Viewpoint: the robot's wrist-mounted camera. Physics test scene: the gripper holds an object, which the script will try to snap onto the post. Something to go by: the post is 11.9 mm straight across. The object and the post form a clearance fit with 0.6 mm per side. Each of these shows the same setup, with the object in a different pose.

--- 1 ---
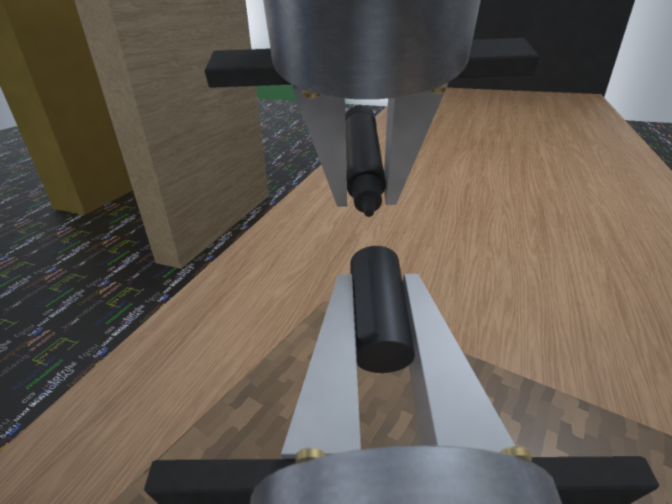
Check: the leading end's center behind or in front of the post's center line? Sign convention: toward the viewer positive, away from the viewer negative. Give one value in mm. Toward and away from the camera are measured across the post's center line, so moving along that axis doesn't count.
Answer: 0.0
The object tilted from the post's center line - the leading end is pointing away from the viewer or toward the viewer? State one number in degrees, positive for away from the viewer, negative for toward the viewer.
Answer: 0

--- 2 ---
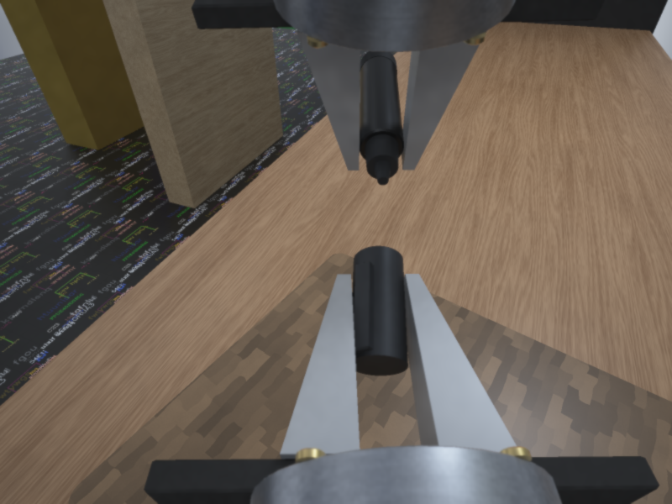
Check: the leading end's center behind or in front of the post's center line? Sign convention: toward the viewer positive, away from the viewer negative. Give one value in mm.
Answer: -13.1
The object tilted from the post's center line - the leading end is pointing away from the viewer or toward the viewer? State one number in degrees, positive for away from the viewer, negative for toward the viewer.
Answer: -2

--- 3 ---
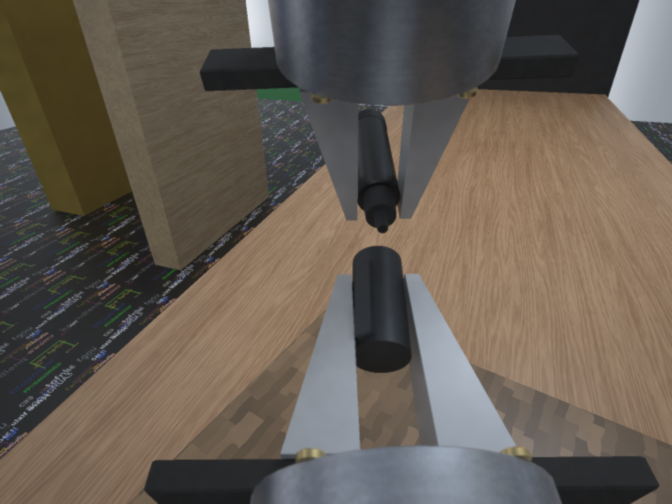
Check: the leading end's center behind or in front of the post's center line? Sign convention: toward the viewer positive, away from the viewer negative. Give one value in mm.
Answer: -4.6
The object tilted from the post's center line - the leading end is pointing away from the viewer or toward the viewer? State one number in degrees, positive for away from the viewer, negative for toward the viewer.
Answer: 1

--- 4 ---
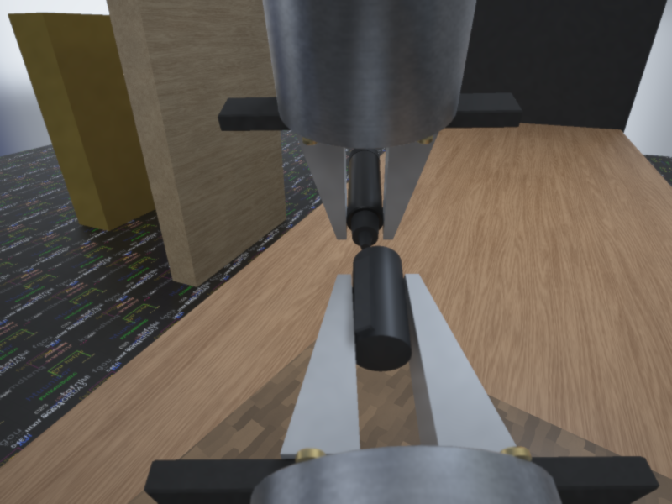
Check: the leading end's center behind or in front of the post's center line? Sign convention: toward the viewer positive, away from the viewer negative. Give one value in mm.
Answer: 13.3
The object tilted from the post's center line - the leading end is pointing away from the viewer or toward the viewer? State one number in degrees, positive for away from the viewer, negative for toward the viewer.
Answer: 0
